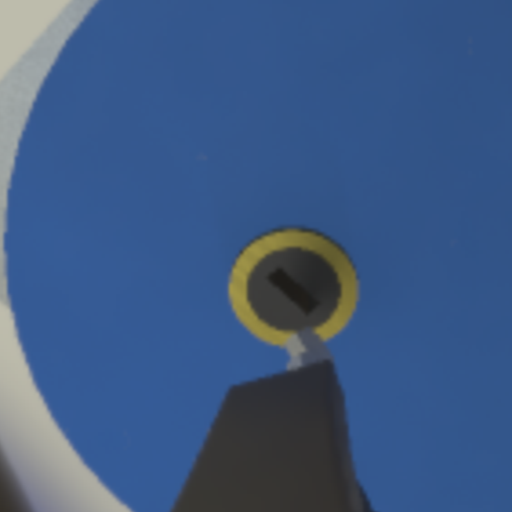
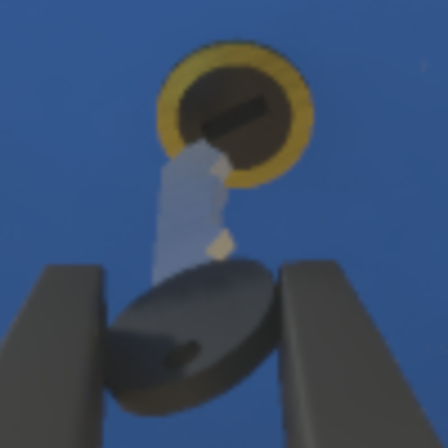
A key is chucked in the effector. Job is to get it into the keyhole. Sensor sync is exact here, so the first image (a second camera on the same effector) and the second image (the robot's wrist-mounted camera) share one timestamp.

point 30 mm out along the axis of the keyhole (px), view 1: (285, 389)
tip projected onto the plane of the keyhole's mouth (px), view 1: (309, 313)
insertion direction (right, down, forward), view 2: [-0.01, -0.43, 0.90]
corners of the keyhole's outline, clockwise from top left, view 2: (198, 124), (261, 93), (271, 112), (208, 142)

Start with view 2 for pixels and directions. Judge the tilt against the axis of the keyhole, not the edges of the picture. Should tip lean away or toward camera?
away
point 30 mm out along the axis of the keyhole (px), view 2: (239, 230)

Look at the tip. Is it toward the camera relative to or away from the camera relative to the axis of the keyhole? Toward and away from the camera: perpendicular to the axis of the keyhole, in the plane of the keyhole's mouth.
away

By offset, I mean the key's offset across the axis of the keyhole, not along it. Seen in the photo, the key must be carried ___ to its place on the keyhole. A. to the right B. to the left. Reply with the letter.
A

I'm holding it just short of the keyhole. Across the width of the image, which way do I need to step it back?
To the right.
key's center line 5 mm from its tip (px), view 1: (308, 351)
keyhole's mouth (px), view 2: (234, 118)
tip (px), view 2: (199, 151)
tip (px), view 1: (308, 335)
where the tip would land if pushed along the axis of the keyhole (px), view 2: (199, 127)
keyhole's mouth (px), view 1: (293, 290)

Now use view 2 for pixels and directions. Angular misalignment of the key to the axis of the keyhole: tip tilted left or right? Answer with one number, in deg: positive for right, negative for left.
1
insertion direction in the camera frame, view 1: [0.00, -0.48, 0.88]

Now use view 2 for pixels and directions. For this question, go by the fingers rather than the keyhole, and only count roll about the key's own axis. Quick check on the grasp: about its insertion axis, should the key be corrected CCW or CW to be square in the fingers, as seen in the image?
CW

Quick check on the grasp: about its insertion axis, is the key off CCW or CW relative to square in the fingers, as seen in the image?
CCW
